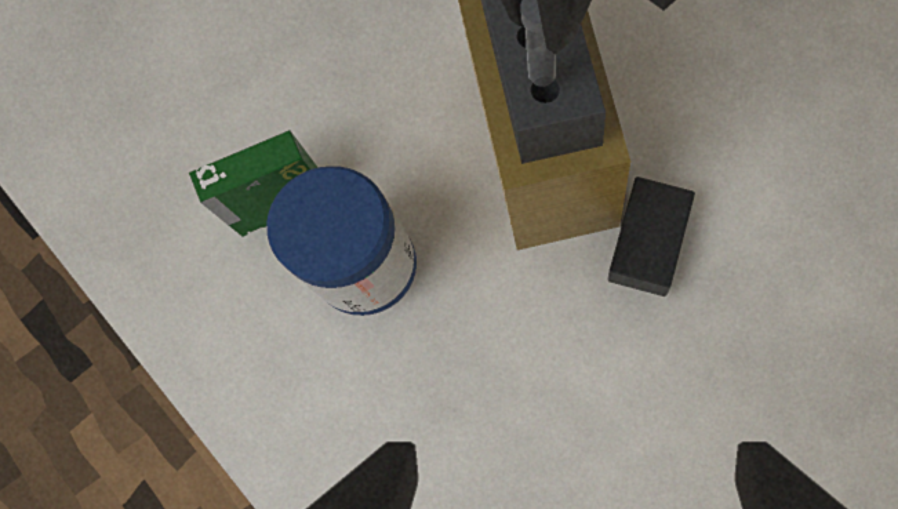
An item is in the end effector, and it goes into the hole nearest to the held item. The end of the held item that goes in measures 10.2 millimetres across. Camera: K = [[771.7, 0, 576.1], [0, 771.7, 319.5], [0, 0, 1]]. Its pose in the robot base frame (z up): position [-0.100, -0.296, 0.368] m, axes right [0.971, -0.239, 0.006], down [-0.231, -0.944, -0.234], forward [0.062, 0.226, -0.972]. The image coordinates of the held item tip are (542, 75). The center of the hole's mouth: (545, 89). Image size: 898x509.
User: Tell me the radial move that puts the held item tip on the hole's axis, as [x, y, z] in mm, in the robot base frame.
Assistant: [0.6, -1.1, 0.0]
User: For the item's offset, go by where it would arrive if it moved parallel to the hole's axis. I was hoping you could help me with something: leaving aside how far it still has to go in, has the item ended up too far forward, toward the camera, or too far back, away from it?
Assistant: back
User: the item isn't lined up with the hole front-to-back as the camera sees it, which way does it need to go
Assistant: forward, toward the camera
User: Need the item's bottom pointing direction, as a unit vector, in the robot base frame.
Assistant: [-0.02, 0.00, -1.00]
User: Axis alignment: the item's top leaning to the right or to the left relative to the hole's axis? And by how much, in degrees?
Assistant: right, 1°
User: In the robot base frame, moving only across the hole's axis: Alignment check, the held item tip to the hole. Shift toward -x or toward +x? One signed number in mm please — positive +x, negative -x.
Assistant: 1
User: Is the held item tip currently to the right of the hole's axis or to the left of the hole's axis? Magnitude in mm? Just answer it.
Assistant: left, 1 mm
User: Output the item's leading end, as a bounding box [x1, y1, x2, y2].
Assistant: [529, 64, 554, 86]
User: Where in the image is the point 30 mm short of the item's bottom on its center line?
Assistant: (540, 25)
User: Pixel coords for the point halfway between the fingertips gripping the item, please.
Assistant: (542, 30)
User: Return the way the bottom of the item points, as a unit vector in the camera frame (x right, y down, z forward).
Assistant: [-0.03, 0.24, 0.97]
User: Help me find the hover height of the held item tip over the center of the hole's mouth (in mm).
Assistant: 9 mm
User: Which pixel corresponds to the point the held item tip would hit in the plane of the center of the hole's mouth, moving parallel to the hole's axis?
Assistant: (542, 87)
